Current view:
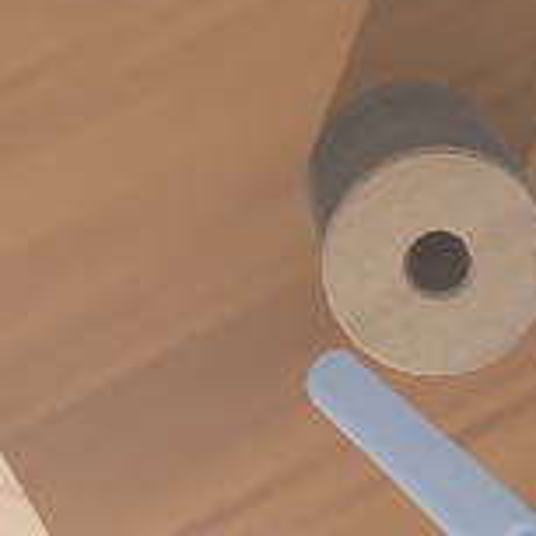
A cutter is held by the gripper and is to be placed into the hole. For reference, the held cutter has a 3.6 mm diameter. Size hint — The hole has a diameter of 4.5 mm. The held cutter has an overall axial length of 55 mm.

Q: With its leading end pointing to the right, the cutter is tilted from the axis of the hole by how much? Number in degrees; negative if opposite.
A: -18
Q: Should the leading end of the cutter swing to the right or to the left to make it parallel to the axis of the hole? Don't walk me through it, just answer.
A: right
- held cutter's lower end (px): [332, 377]
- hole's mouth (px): [440, 263]
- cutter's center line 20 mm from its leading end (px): [482, 516]
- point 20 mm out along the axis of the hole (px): [492, 398]
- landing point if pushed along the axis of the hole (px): [315, 292]
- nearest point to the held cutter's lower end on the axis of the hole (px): [471, 344]
